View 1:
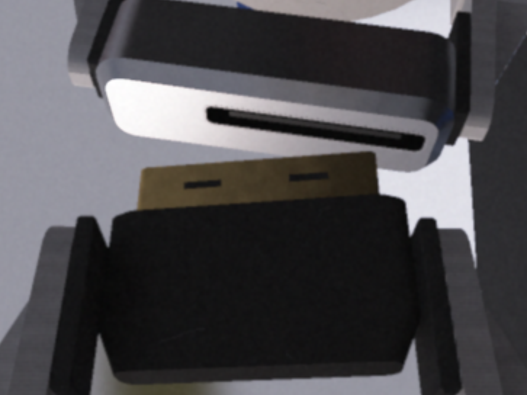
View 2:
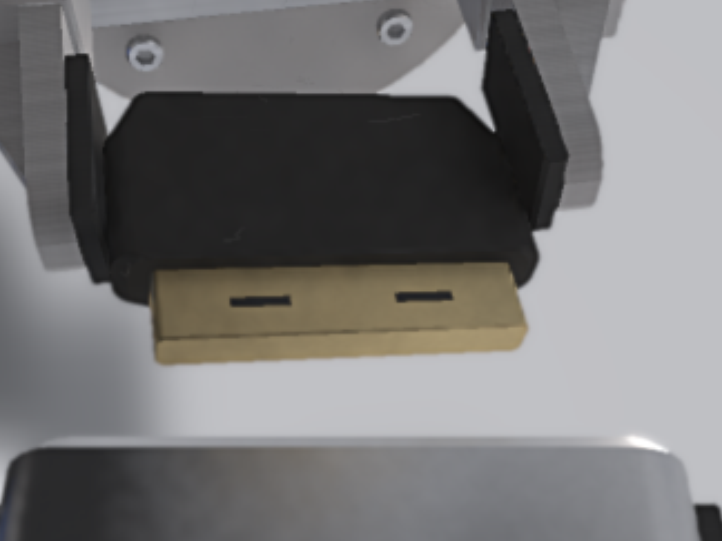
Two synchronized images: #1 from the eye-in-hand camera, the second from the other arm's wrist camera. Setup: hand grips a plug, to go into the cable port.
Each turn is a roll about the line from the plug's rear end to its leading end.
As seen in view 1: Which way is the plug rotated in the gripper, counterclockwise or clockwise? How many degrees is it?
8° counterclockwise
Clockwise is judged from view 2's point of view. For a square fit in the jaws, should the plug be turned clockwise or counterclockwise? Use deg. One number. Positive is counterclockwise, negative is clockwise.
8
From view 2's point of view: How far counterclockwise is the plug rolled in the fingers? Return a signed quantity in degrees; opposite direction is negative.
-8
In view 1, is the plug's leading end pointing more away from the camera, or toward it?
away
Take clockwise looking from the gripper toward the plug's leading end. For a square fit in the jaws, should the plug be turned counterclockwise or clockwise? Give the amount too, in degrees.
8° clockwise
